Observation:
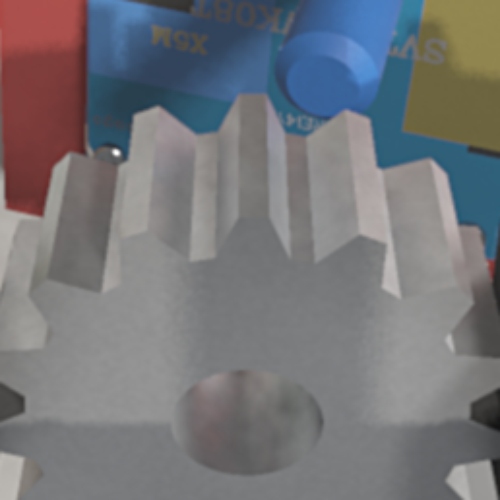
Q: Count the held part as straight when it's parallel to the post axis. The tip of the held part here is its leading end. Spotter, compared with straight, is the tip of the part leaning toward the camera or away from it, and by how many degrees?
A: Away from the camera, 3.7°
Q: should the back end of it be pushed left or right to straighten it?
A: left
